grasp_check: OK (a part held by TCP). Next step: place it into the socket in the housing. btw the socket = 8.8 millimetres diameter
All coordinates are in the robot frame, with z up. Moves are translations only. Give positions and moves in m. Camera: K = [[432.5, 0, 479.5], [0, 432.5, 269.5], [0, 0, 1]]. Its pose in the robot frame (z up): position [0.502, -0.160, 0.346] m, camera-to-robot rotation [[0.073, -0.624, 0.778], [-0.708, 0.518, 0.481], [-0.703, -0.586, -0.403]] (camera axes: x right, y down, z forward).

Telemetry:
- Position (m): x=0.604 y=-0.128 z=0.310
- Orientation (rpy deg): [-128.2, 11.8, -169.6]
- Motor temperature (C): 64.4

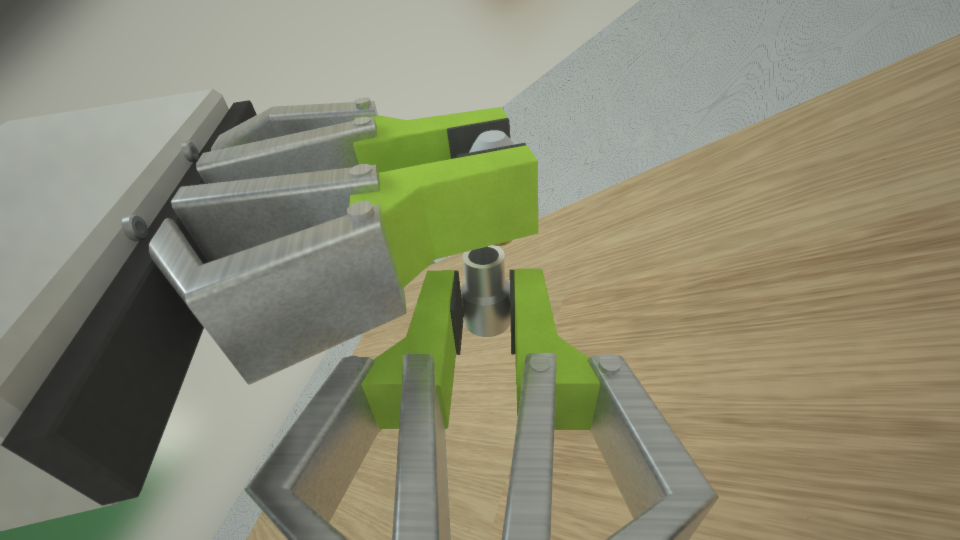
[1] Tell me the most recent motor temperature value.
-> 64.4 C
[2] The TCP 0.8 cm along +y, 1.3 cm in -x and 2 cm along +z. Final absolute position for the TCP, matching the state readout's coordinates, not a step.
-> x=0.591 y=-0.120 z=0.330
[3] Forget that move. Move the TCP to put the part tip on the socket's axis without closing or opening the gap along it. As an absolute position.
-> x=0.602 y=-0.124 z=0.313
